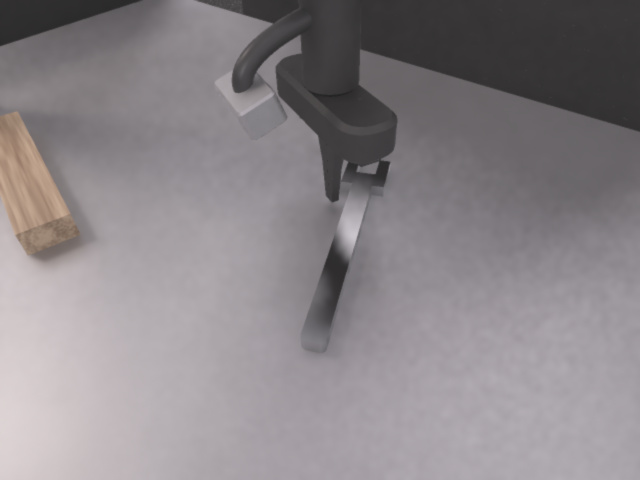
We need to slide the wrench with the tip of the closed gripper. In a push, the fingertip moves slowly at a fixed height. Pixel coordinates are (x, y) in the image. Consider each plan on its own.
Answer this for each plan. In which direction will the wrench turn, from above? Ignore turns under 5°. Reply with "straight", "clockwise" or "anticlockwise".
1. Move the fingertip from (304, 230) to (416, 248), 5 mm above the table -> anticlockwise
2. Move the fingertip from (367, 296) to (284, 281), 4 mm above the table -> clockwise
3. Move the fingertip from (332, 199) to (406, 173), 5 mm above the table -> clockwise
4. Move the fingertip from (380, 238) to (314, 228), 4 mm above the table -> clockwise
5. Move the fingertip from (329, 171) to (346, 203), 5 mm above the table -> straight
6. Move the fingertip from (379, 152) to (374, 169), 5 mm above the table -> straight
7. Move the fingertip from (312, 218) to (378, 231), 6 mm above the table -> clockwise
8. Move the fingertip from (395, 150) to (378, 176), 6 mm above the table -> straight
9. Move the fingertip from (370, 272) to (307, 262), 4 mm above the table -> clockwise
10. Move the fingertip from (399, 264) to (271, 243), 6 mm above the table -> clockwise
